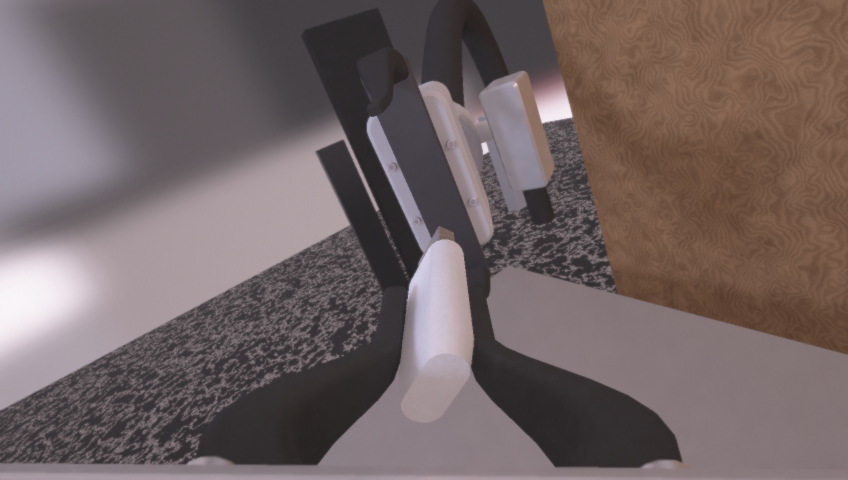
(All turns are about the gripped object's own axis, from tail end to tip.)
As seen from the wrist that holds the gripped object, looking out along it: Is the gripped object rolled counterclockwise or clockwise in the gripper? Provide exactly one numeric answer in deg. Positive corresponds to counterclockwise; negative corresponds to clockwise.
-27
